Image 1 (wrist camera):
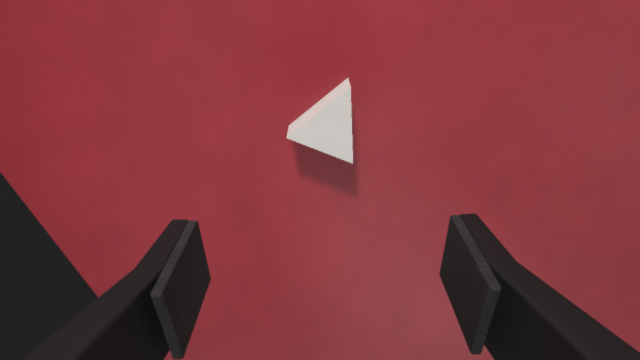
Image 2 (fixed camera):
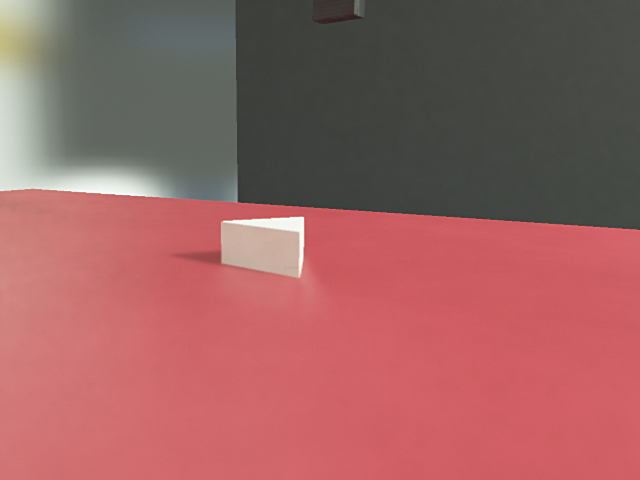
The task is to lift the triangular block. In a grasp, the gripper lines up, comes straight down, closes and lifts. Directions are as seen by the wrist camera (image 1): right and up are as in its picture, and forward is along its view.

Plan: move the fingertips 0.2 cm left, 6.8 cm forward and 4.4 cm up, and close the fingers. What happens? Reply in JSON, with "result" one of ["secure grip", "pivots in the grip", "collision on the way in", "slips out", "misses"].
{"result": "secure grip"}

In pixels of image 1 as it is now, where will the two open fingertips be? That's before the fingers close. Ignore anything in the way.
(249, 121) and (388, 118)

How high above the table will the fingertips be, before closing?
0.8 cm

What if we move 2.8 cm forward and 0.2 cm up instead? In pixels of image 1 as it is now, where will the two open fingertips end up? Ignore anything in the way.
(231, 227) and (415, 223)

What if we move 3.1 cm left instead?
(86, 250) and (324, 245)

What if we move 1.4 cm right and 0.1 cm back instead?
(258, 251) and (500, 246)

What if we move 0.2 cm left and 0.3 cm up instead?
(195, 236) and (434, 232)

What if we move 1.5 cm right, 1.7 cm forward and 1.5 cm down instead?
(269, 288) and (473, 284)

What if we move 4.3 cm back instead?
(109, 308) and (548, 300)

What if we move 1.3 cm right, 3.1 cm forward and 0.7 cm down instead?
(270, 252) and (450, 249)
